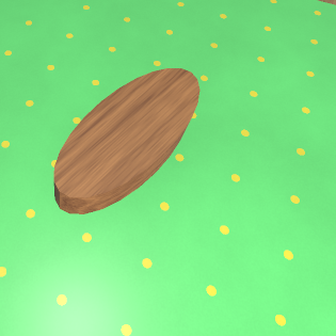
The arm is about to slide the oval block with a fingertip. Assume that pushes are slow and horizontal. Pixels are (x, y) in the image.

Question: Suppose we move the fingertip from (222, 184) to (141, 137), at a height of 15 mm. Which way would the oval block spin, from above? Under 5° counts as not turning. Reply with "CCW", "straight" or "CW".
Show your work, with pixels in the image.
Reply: In the image, it goes mostly left.
The center of mass is at (128, 137). Projected to the push's height, it's at (130, 131).
The push's line passes through the center of mass.
Pushing left, through the center of mass, slides it with almost no turn.
Answer: straight
